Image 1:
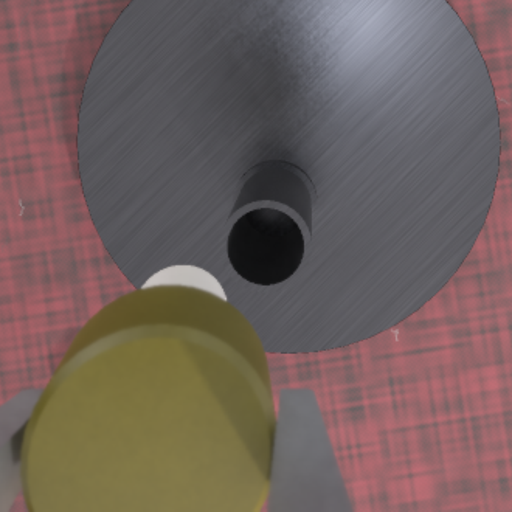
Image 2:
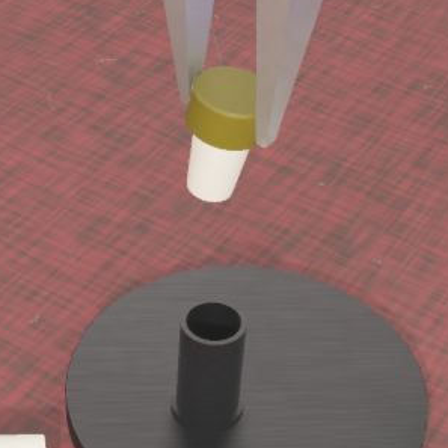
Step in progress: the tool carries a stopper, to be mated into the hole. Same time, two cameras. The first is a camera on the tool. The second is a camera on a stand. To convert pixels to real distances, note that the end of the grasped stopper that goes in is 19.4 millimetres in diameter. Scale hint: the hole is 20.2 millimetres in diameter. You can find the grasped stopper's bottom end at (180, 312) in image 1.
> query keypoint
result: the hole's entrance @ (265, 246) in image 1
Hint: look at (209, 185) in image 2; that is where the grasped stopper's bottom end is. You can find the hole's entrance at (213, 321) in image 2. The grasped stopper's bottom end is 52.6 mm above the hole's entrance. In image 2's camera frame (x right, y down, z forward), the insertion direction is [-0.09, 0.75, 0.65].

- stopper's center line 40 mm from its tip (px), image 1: (153, 450)
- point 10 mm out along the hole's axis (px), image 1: (262, 260)
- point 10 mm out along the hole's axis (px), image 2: (215, 301)
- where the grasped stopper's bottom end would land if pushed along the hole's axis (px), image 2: (201, 298)
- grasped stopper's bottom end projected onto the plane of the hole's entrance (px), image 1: (223, 223)

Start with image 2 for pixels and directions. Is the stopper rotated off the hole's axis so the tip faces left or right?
left

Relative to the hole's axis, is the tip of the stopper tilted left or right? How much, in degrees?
left, 8°

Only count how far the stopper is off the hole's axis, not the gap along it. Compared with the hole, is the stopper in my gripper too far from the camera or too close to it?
It's too far from the camera.

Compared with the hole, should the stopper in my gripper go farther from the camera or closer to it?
It should go closer to the camera.

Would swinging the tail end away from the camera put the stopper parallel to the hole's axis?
yes
